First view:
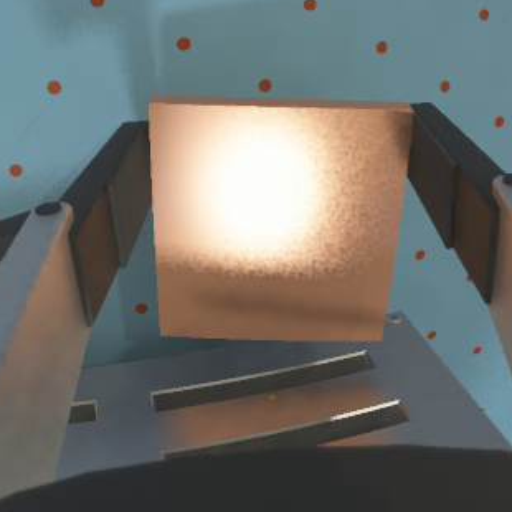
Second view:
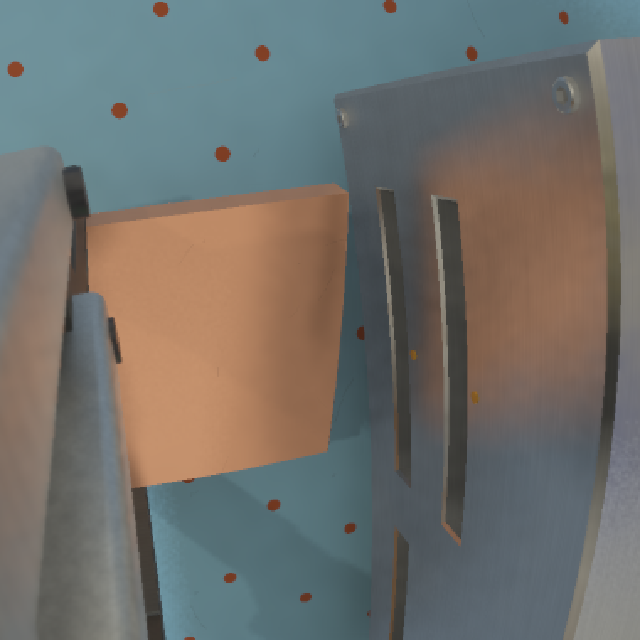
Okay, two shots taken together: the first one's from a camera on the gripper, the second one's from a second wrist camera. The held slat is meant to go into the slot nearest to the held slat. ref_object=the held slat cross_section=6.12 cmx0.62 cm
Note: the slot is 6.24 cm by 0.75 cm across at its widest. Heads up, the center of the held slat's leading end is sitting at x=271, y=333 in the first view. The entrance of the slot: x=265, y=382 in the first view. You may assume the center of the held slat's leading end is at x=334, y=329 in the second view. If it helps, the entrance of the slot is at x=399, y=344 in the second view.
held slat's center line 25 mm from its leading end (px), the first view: x=275, y=259
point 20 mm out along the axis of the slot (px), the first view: x=262, y=324
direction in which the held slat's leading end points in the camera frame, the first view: [-0.01, 0.93, 0.36]
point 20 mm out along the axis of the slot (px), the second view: x=308, y=365
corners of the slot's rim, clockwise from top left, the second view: x=376, y=189, x=392, y=192, x=409, y=485, x=396, y=469
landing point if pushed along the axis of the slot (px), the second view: x=384, y=318
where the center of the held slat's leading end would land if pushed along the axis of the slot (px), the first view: x=272, y=365
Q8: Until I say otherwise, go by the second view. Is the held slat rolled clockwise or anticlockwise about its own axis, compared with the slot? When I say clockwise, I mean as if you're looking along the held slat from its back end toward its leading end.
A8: clockwise
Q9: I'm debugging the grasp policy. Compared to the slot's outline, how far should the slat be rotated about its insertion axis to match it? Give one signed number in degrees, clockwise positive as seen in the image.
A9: -15°
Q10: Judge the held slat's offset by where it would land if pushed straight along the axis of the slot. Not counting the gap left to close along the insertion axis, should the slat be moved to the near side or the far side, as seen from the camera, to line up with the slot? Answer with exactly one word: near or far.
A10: near
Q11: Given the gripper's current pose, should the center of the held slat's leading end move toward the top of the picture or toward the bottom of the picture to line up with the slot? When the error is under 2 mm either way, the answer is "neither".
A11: down
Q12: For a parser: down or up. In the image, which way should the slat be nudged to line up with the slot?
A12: down
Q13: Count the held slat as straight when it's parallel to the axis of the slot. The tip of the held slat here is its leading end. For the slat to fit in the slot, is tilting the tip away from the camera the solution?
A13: No
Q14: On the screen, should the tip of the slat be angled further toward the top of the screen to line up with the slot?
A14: Yes
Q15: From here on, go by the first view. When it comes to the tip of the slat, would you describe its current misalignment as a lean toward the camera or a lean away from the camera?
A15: Away
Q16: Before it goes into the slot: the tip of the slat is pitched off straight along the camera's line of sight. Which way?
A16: Away from the lens
